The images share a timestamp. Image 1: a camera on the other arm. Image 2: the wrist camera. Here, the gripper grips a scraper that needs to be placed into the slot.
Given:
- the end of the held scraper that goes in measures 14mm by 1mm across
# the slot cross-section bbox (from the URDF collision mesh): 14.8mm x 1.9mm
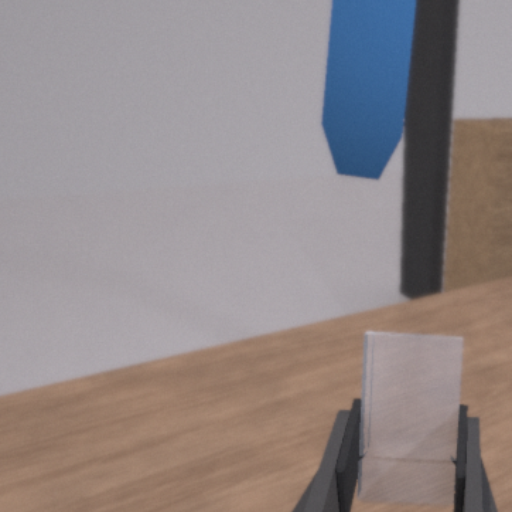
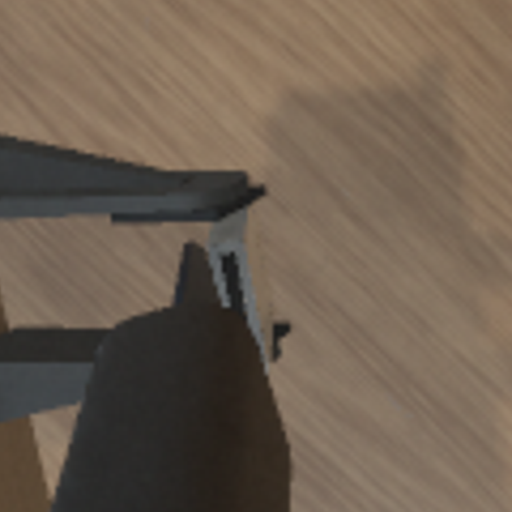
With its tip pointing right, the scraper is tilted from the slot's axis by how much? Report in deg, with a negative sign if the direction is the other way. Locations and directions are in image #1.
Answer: -3

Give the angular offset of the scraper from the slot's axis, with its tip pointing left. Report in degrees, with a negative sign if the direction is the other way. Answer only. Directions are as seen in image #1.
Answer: +3

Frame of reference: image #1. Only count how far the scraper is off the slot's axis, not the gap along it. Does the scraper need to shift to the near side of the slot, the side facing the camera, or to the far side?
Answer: near

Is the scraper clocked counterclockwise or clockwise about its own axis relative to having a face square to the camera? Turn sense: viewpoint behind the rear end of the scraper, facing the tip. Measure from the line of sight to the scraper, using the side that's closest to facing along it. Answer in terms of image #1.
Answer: Clockwise

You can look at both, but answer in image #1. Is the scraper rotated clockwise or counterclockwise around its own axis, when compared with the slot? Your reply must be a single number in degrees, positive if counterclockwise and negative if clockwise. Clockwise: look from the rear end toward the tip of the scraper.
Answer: +6
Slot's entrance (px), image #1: [414, 335]
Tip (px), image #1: [358, 177]
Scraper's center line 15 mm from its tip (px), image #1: [366, 89]
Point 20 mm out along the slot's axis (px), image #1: [420, 222]
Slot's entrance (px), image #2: [238, 311]
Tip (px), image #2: [212, 280]
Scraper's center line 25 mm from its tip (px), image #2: [200, 364]
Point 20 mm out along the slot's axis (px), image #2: [231, 361]
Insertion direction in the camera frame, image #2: [-0.02, -0.36, 0.93]
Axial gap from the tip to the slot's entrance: 27.3 mm
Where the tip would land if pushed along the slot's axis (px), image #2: [224, 220]
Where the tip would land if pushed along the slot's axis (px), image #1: [351, 331]

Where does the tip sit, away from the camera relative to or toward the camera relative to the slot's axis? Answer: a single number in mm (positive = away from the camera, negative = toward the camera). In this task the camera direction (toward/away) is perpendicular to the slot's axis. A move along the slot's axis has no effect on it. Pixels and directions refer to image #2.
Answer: -10.9

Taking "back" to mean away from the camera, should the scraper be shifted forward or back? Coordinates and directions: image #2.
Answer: back
